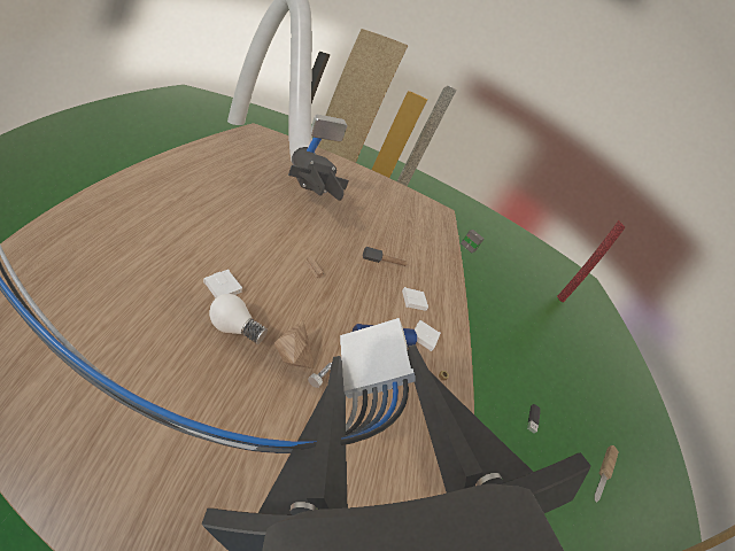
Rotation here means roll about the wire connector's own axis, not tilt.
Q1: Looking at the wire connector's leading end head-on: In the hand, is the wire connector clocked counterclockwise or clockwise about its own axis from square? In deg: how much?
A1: Clockwise, 13 degrees

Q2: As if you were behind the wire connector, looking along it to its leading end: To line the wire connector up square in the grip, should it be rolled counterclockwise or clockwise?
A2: Clockwise

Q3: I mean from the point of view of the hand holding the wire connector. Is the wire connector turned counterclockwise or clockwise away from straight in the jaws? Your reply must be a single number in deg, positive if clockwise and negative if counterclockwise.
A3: -13

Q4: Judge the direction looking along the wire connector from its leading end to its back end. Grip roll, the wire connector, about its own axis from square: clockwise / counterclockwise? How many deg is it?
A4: Clockwise, 13 degrees
